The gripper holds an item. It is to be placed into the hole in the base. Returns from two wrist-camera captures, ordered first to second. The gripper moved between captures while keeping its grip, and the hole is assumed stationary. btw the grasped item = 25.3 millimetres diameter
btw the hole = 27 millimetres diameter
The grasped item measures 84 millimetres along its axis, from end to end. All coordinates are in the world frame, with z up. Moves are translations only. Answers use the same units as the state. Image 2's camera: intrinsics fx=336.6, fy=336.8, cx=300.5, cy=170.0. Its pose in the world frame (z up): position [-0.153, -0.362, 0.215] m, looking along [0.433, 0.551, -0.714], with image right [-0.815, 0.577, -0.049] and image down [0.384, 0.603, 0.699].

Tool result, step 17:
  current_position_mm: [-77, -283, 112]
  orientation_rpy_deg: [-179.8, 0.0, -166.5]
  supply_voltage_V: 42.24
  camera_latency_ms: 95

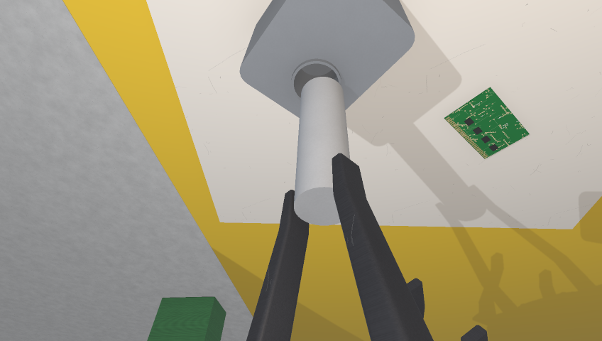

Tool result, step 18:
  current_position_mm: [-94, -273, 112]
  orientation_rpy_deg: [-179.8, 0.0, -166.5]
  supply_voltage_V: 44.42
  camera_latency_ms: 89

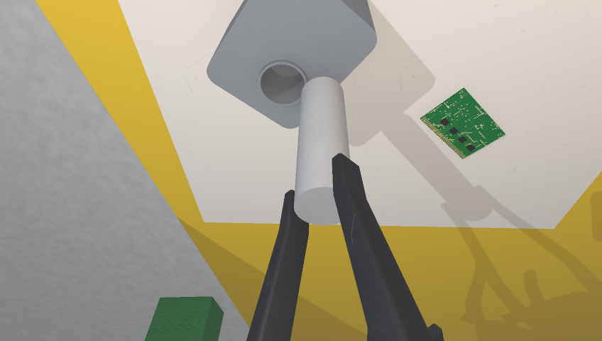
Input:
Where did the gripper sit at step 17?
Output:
[-77, -283, 112]
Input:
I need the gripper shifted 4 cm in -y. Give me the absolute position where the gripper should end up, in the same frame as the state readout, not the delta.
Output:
[-94, -313, 112]
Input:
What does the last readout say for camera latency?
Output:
89 ms
